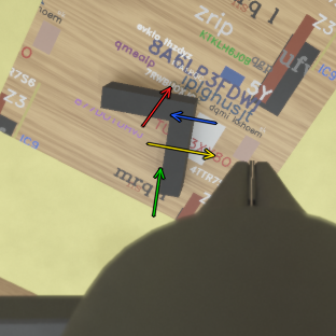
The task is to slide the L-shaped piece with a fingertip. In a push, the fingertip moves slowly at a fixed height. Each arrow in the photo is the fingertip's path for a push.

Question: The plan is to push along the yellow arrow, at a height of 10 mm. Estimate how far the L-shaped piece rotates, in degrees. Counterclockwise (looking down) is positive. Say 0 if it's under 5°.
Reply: 32
